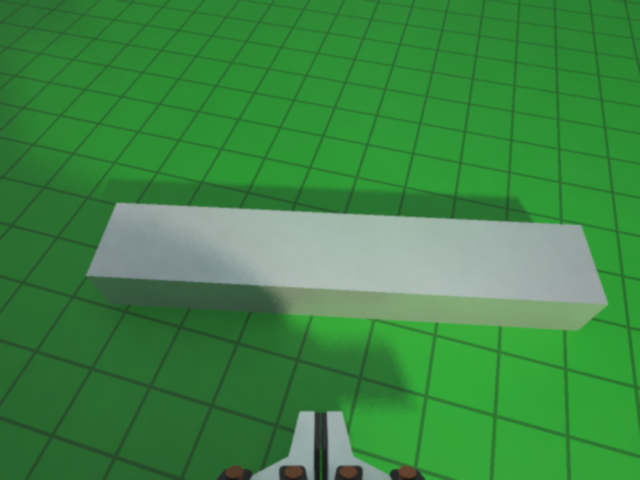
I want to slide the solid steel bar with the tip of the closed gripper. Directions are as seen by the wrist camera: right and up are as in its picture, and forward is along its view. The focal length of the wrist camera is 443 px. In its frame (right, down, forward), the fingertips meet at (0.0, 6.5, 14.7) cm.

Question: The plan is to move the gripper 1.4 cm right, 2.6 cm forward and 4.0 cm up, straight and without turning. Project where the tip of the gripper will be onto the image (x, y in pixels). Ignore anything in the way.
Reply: (357, 304)

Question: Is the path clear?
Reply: No

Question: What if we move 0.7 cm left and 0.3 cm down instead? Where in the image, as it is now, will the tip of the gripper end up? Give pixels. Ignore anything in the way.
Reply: (299, 444)

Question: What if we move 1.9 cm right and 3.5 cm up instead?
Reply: (377, 330)
